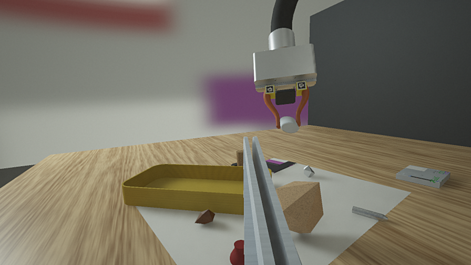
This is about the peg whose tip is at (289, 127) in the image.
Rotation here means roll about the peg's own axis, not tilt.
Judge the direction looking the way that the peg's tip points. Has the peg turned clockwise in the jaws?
No
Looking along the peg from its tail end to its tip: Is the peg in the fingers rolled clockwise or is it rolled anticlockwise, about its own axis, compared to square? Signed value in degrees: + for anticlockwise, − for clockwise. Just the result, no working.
12
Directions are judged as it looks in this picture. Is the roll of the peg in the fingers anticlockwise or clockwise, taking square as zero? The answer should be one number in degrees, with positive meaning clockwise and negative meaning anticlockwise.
12
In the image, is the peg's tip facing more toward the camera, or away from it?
Toward
